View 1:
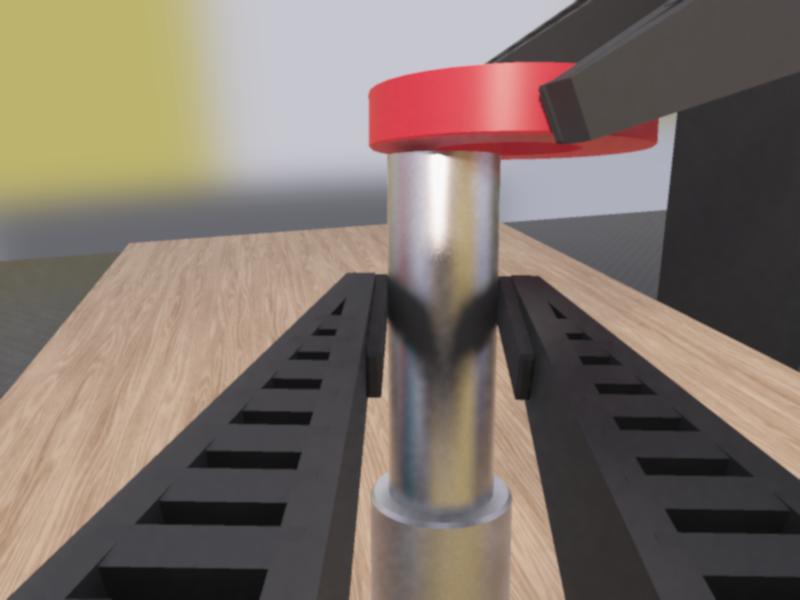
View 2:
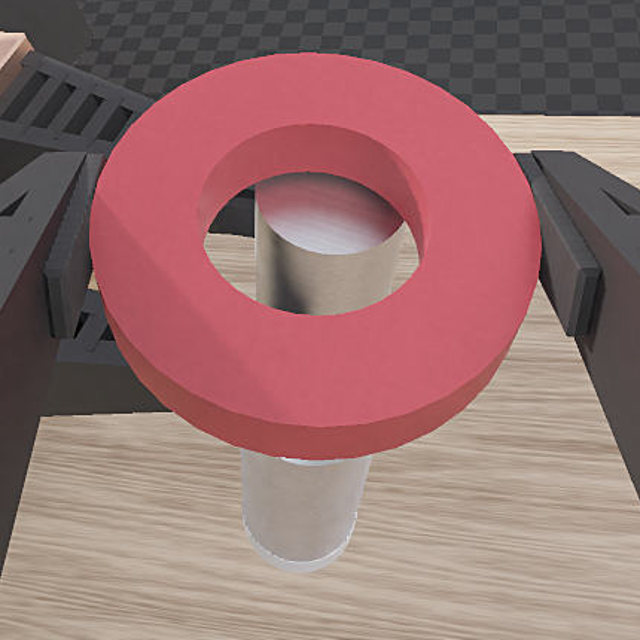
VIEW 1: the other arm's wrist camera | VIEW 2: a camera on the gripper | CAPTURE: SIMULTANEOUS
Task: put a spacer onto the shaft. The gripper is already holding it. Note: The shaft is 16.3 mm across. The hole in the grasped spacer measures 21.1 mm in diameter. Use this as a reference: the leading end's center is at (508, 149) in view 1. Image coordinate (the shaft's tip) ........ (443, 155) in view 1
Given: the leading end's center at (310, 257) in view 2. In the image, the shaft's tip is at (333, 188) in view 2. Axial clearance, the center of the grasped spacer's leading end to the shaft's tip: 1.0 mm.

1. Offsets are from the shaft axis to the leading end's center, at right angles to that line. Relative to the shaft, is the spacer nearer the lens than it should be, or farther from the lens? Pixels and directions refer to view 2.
Nearer
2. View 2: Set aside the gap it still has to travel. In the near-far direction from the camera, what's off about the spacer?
It's too near the camera.
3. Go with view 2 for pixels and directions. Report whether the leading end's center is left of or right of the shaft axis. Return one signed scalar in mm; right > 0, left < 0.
-1.6
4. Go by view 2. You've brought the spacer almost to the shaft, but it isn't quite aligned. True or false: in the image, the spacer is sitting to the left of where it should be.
True
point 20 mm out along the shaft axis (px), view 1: (444, 8)
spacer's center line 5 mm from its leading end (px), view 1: (509, 114)
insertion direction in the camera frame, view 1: [0.00, 0.99, 0.14]
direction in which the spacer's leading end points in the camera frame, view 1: [0.00, 0.99, 0.14]
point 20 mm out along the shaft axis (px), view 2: (347, 50)
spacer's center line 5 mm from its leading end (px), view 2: (312, 228)
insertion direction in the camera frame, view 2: [0.00, 0.60, 0.80]
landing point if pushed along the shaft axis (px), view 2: (309, 262)
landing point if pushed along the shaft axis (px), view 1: (508, 156)
